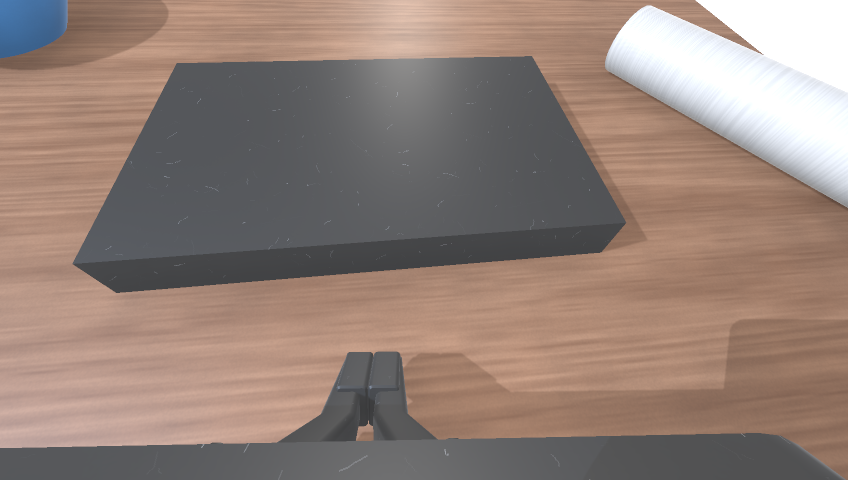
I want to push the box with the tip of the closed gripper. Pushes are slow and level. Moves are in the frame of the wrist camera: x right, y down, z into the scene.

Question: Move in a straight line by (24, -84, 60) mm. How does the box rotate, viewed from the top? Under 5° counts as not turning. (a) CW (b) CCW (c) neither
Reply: b
